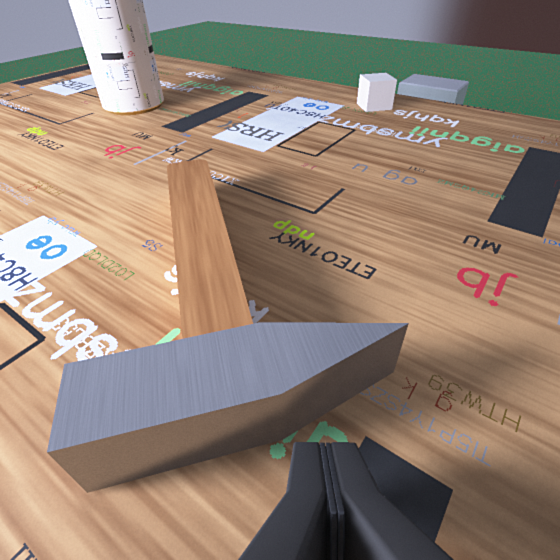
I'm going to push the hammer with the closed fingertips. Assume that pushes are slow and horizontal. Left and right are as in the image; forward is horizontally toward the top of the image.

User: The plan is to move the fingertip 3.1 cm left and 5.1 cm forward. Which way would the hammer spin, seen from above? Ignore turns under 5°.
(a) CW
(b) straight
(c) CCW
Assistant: c

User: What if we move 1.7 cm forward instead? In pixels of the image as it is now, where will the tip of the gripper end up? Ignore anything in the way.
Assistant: (320, 416)
